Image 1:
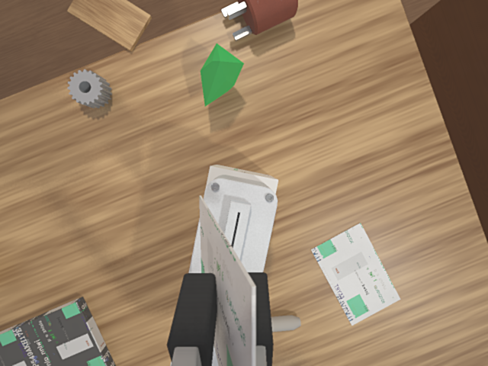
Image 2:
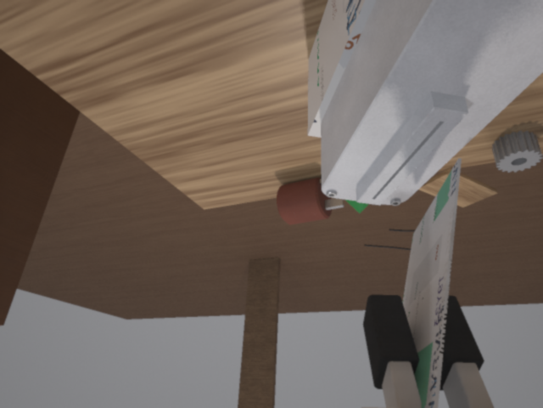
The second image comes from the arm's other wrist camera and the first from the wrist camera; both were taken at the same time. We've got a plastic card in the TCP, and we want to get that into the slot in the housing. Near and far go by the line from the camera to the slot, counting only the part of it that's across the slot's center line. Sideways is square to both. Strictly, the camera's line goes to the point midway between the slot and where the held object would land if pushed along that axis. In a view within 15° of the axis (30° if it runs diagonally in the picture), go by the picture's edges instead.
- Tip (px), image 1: (201, 245)
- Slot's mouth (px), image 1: (229, 259)
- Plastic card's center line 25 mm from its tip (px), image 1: (208, 268)
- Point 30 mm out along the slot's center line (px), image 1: (226, 285)
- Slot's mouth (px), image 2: (402, 166)
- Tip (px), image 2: (433, 201)
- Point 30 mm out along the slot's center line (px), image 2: (411, 239)
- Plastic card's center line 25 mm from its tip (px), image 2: (426, 256)
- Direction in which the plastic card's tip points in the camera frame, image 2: [0.32, -0.81, 0.50]
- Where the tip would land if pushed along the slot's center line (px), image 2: (430, 182)
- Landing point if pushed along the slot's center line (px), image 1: (203, 240)
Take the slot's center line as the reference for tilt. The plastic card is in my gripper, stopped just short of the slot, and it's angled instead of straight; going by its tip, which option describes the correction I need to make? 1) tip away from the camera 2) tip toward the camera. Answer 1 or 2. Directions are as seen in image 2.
2
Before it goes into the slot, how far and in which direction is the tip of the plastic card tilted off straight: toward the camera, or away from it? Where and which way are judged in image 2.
10° away from the camera
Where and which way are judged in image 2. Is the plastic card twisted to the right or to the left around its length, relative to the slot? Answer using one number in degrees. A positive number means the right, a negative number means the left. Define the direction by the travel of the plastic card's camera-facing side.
-13
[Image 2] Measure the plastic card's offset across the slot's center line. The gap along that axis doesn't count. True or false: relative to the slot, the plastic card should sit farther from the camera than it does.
False
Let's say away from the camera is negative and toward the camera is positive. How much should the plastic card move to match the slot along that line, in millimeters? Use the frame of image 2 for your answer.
+15.2 mm
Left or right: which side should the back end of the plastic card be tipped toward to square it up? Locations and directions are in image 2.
Right
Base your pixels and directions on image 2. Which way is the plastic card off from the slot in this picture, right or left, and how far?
Right, 9.5 mm
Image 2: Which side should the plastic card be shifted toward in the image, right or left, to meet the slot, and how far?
Left, 9.5 mm
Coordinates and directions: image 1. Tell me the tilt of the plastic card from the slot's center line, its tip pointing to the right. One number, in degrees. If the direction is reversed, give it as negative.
-16
